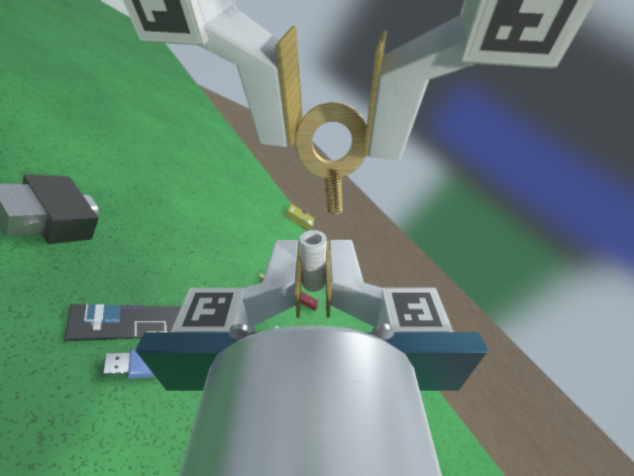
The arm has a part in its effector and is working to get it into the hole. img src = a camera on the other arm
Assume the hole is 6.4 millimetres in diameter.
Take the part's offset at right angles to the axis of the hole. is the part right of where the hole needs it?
yes
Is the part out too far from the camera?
Yes
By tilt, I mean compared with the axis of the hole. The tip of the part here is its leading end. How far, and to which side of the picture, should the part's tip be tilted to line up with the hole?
4° to the left
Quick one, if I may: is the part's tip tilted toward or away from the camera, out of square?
Toward
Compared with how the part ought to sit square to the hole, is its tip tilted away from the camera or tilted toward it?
Toward it
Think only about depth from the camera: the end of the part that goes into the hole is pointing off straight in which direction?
Toward the camera
